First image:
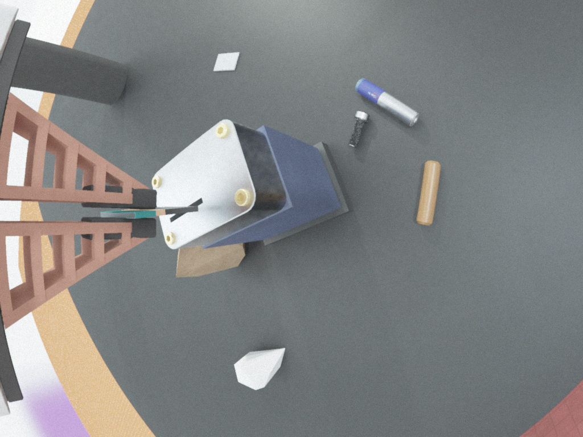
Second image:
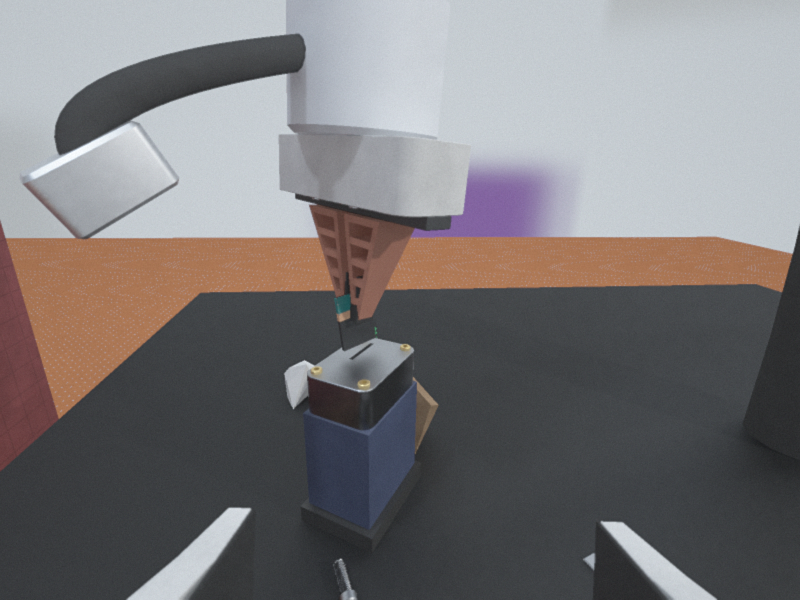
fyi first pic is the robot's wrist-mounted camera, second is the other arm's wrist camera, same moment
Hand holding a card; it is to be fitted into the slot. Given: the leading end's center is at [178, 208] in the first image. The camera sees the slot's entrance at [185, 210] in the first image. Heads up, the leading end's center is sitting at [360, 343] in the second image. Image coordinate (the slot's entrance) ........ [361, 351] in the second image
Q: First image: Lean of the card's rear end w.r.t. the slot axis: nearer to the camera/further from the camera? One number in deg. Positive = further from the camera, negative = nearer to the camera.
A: -5.3

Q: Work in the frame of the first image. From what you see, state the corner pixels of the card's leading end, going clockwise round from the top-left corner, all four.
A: [160, 206], [198, 206], [198, 211], [160, 211]

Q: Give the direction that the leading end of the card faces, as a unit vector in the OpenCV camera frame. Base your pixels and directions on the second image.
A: [0.09, 0.94, 0.34]

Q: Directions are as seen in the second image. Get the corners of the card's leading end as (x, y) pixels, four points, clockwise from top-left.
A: [342, 350], [375, 336], [377, 337], [344, 351]

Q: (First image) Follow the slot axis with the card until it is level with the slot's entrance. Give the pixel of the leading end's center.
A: [187, 208]

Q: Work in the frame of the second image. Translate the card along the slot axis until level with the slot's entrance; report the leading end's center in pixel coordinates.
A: [360, 352]

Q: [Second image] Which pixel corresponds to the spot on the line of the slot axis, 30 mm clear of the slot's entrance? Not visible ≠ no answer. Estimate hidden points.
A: [361, 303]

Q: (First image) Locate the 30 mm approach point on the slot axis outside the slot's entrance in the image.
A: [127, 211]

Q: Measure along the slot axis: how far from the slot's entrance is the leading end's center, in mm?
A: 5 mm

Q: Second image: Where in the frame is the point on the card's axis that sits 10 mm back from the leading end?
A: [358, 328]

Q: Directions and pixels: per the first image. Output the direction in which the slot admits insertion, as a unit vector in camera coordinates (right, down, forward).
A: [0.48, -0.03, 0.87]

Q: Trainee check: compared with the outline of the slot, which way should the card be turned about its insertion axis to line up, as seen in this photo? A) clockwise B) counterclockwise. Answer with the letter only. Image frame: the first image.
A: B

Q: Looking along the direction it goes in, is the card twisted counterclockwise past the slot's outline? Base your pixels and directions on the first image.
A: No.

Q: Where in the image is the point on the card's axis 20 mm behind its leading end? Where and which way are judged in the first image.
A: [141, 212]

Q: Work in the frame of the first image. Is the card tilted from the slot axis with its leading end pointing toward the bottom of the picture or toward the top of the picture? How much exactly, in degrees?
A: 3.6° up

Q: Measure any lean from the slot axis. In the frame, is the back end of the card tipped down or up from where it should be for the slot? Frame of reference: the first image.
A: down

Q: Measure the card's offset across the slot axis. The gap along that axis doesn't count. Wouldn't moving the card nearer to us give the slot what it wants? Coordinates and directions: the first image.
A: No

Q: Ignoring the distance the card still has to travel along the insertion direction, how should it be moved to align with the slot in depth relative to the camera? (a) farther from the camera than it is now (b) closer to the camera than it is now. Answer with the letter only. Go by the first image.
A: a

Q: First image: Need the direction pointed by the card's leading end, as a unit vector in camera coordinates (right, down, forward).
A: [0.40, -0.09, 0.91]
